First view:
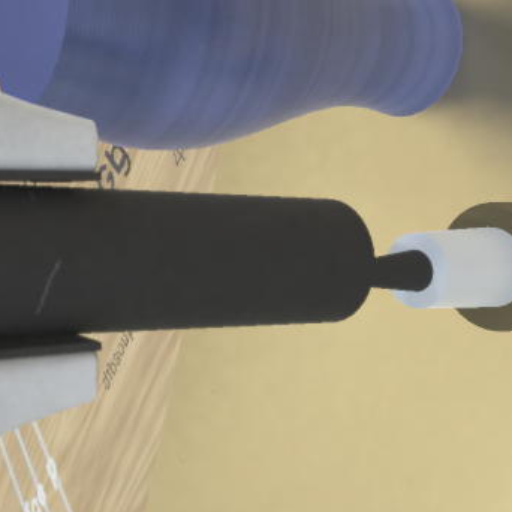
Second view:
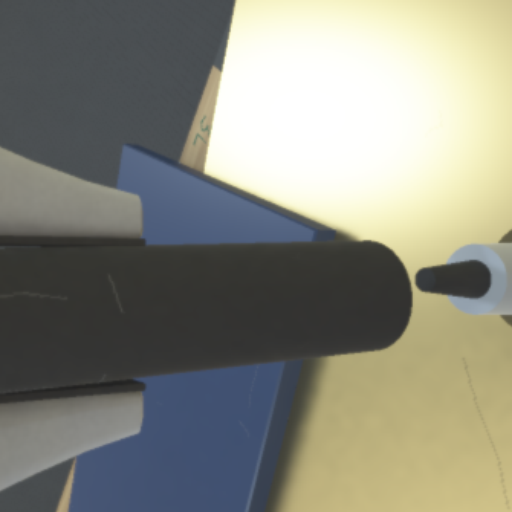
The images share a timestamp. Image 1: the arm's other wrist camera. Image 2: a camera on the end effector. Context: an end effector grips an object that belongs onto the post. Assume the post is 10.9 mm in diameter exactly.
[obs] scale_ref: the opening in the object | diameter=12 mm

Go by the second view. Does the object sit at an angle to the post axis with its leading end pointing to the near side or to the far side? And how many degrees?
1 degree to the near side
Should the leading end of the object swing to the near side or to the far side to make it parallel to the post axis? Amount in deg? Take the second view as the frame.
1 degree to the far side
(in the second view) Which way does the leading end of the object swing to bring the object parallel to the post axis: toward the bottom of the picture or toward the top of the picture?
down
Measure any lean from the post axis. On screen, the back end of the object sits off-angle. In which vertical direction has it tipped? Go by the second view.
Down
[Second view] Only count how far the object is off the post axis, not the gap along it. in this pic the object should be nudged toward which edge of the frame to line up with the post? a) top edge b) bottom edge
a
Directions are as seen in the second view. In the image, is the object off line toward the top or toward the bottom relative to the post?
Toward the bottom
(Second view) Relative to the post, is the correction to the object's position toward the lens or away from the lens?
Toward the lens
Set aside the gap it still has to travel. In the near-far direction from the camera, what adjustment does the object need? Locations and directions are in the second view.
Move it nearer the camera.
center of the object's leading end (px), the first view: (328, 260)
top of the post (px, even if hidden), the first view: (360, 273)
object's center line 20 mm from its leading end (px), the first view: (187, 260)
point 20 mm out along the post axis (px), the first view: (229, 280)
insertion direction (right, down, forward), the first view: [0.90, 0.00, 0.44]
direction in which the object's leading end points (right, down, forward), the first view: [0.89, 0.03, 0.45]
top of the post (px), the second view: (424, 279)
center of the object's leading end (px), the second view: (369, 295)
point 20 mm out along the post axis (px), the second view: (307, 281)
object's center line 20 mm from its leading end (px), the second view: (242, 303)
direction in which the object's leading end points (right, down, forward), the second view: [0.91, -0.03, 0.42]
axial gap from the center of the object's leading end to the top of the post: 7.5 mm
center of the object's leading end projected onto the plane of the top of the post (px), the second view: (410, 294)
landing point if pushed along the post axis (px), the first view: (375, 258)
